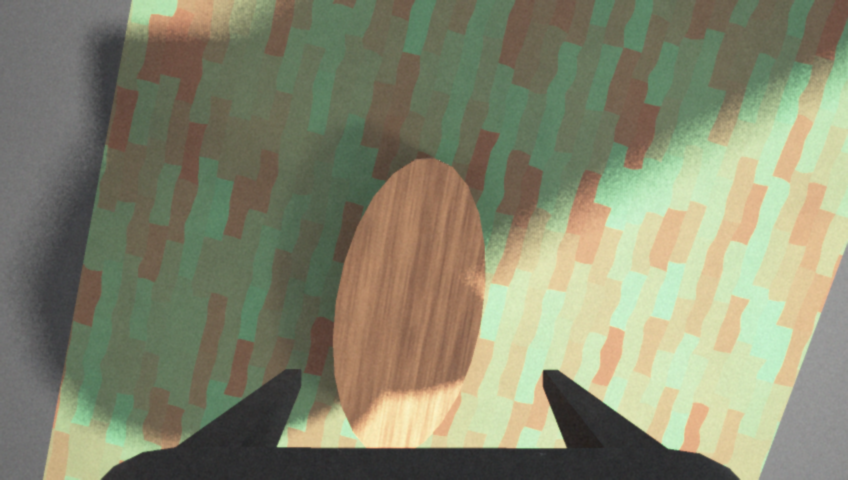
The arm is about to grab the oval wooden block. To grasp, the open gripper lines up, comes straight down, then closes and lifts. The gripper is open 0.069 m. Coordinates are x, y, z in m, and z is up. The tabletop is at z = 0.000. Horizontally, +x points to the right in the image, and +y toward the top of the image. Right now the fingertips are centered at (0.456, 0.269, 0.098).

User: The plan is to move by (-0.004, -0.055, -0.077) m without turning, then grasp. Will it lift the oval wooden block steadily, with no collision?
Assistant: No

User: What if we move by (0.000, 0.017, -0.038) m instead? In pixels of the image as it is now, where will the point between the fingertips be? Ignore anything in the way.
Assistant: (422, 287)

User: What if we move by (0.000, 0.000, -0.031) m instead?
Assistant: (422, 342)
